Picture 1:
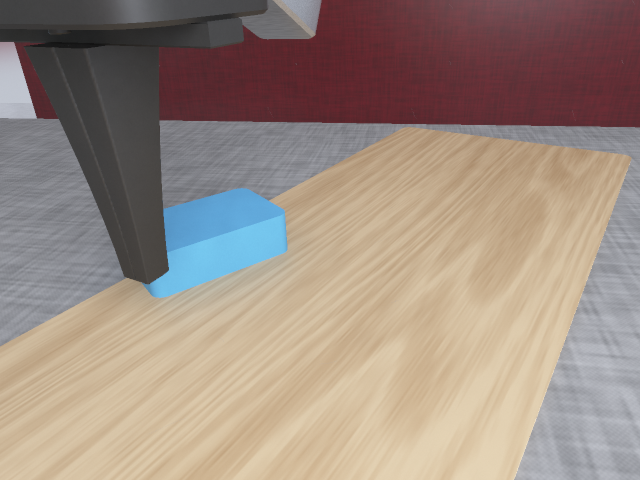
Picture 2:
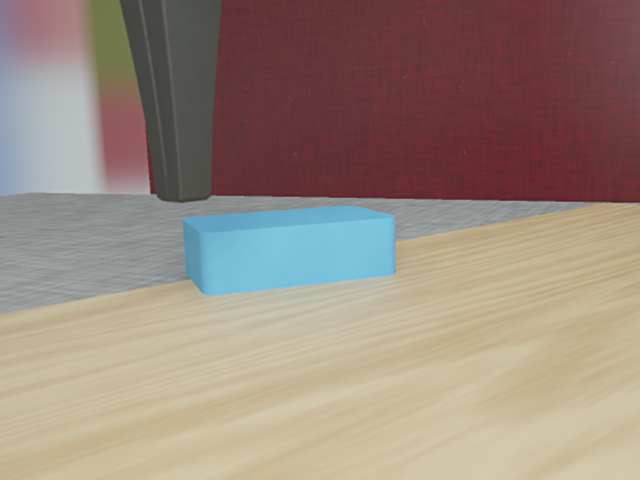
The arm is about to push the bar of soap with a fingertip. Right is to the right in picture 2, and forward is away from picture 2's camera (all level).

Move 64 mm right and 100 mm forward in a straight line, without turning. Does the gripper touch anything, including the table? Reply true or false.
false
